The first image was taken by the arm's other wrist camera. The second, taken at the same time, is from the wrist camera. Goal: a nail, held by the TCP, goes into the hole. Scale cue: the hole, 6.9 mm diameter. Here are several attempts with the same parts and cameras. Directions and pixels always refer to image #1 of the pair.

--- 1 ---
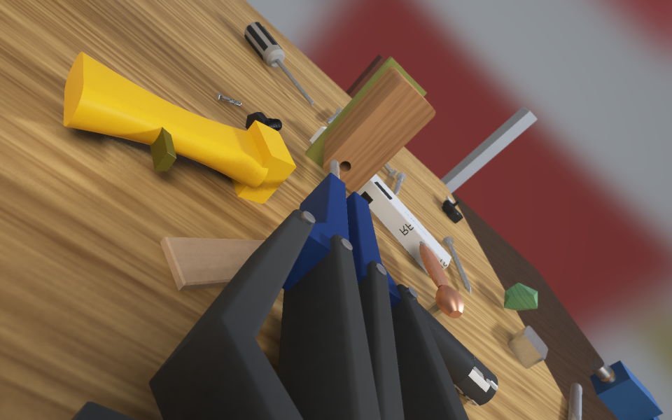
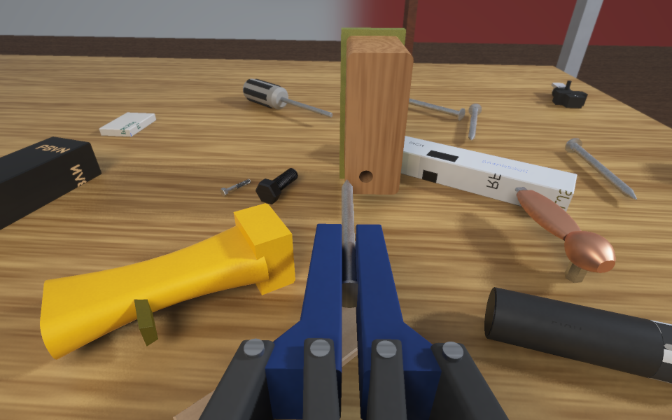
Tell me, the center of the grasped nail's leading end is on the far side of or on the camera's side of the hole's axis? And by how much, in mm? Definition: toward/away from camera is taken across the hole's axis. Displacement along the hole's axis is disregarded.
Camera's side, 7.2 mm
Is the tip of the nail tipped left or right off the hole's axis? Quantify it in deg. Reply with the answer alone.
0°
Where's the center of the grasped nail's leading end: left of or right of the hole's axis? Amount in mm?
Left, 6.2 mm
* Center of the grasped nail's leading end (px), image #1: (334, 159)
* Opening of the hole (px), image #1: (345, 166)

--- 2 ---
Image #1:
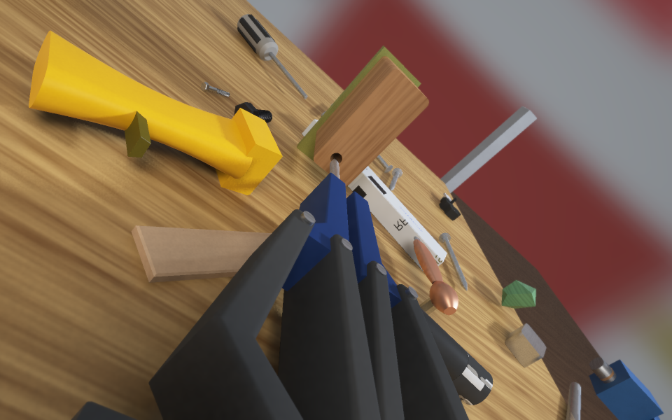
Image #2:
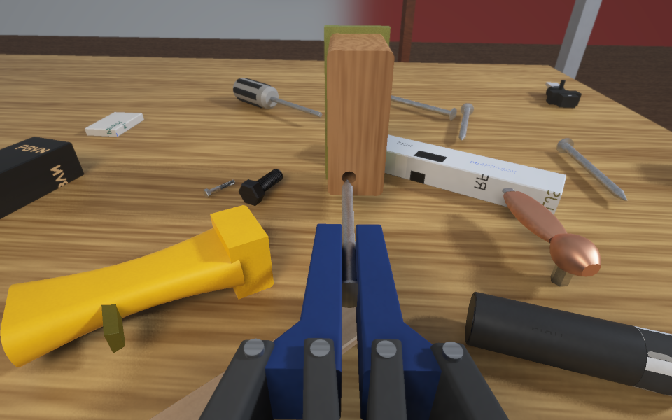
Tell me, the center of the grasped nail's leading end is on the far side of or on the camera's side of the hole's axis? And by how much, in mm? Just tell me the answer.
Camera's side, 0.2 mm
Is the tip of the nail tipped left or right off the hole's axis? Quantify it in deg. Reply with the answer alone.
0°
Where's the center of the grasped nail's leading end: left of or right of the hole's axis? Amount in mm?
Left, 1.2 mm
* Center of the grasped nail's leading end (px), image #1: (334, 159)
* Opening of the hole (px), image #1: (336, 158)

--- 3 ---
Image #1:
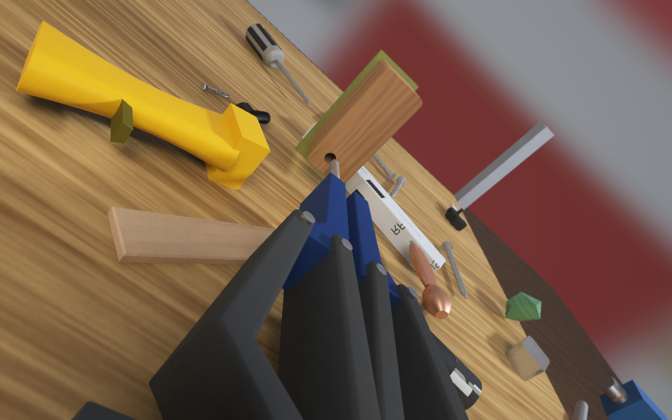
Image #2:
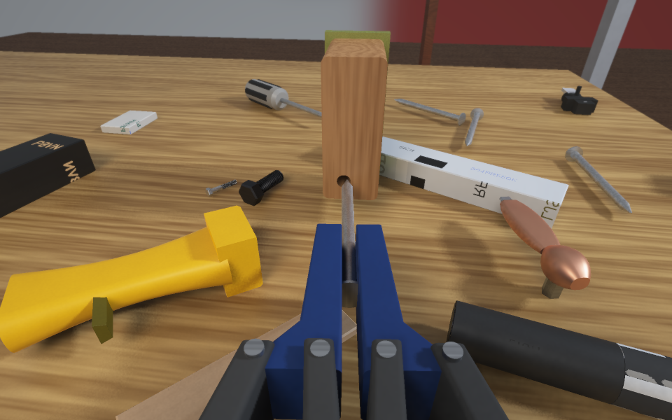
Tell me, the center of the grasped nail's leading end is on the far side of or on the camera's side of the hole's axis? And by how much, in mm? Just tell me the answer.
Camera's side, 0.6 mm
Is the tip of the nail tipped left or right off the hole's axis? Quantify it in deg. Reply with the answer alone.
Left, 3°
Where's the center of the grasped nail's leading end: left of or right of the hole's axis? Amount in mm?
Right, 2.3 mm
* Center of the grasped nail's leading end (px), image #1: (334, 159)
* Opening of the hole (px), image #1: (330, 158)
